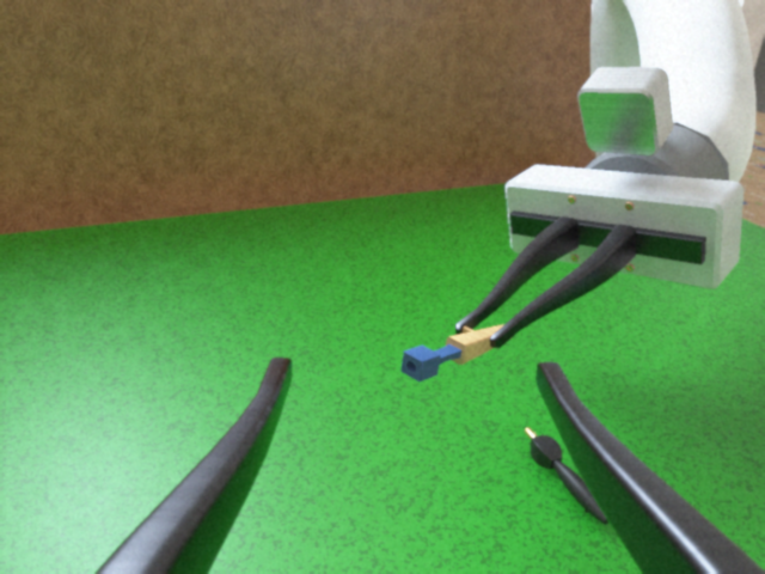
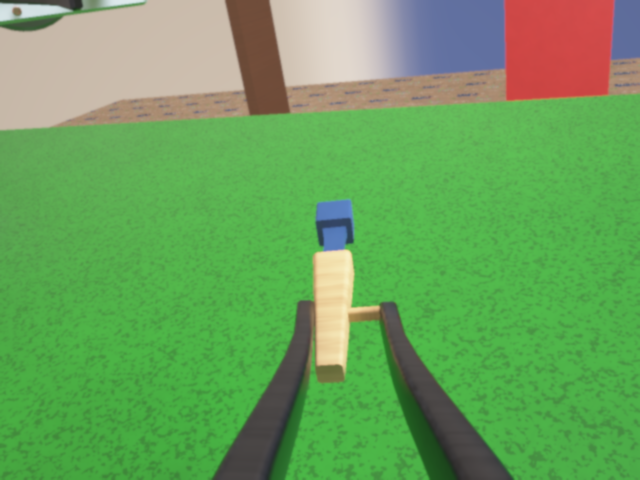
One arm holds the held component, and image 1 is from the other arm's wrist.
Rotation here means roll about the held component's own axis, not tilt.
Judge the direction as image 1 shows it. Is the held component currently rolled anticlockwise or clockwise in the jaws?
clockwise
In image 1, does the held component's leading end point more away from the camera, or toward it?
toward
